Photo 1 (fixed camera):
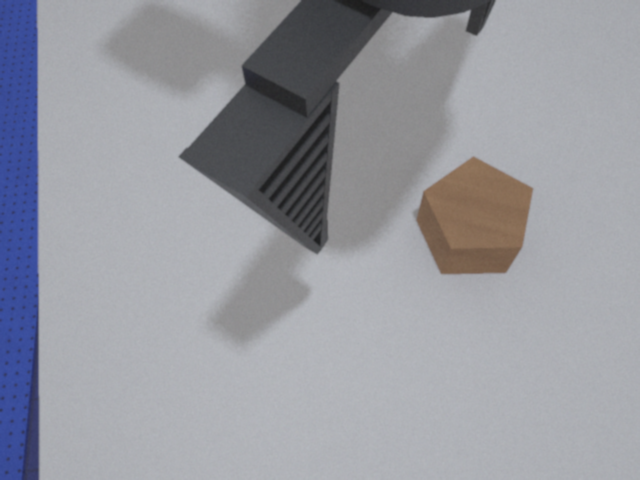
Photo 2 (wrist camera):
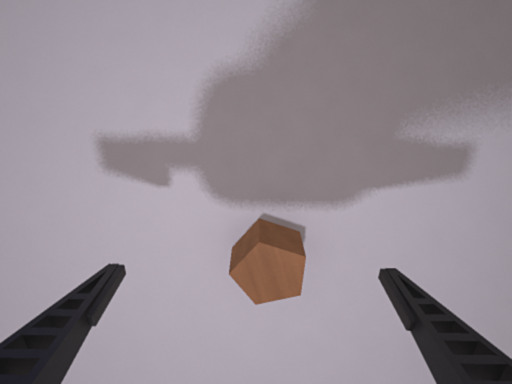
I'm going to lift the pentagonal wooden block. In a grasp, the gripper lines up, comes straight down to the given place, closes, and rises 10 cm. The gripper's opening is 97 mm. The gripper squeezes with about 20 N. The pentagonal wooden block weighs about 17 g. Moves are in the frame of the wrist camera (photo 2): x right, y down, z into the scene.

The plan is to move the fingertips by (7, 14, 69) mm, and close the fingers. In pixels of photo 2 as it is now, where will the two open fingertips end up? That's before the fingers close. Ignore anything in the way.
(185, 263) and (344, 265)

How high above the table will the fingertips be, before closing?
4 mm

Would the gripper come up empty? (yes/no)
no

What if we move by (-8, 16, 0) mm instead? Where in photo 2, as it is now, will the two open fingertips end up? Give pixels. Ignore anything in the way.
(105, 311) and (358, 315)
